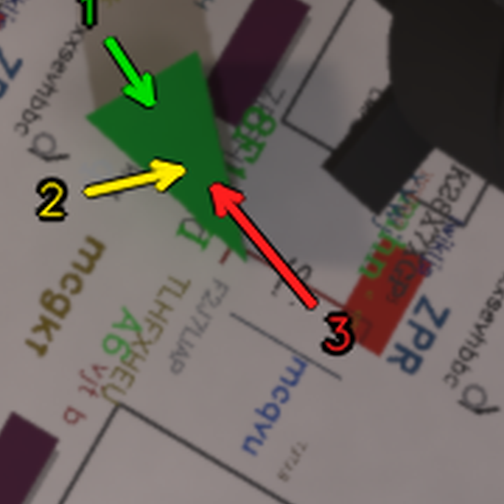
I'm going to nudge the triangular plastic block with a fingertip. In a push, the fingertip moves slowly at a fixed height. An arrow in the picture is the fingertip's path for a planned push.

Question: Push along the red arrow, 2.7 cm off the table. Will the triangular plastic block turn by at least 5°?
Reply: Yes
